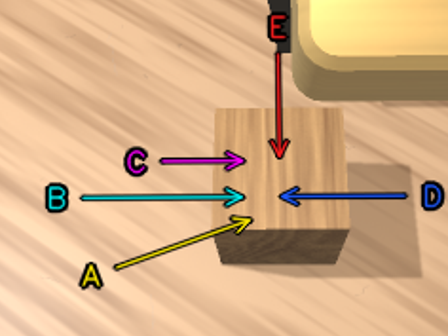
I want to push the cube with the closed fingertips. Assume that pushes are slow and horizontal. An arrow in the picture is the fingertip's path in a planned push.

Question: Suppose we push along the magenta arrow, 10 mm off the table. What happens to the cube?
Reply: It slides, and turns clockwise by about 15° (seen from above).
